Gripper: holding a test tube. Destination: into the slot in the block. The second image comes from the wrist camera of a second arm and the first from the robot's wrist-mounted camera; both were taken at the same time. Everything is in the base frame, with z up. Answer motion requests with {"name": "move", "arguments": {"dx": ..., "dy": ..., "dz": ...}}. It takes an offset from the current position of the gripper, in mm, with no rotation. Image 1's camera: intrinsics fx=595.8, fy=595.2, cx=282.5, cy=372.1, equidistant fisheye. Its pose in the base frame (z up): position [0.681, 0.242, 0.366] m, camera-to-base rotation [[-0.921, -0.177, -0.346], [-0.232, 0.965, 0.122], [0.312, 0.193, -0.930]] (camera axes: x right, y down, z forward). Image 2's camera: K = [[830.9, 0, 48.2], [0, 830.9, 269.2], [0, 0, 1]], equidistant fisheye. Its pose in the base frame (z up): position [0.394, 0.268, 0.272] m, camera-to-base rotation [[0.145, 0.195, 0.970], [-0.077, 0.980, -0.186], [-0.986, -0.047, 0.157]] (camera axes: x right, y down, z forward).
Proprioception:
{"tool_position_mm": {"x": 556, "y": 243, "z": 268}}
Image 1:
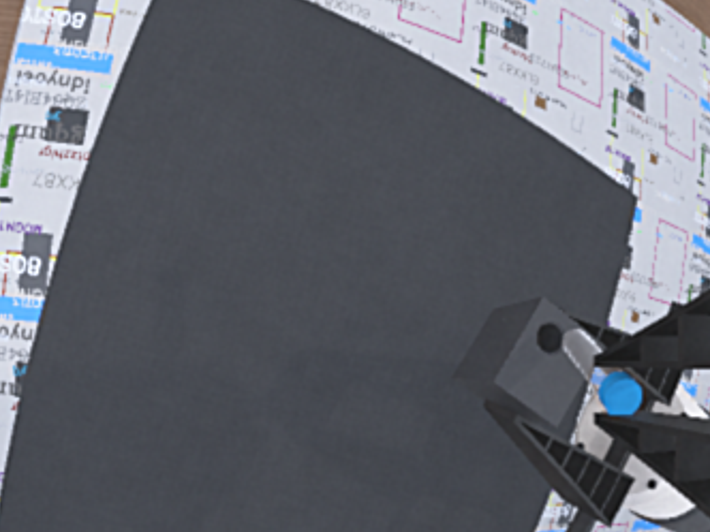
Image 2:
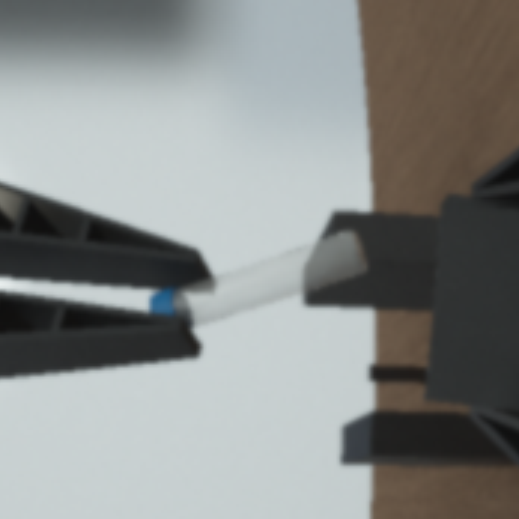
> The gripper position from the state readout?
{"x": 556, "y": 243, "z": 268}
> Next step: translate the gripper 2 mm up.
{"name": "move", "arguments": {"dx": 0, "dy": 0, "dz": 2}}
